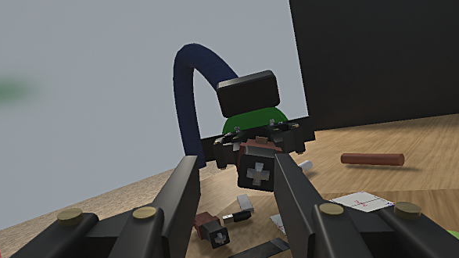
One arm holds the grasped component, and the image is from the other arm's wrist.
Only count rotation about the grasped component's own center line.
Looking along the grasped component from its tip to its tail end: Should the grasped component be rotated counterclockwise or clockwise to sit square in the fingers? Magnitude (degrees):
Counterclockwise, 19°
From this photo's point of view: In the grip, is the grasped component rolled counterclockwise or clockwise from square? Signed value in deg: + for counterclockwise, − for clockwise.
-19
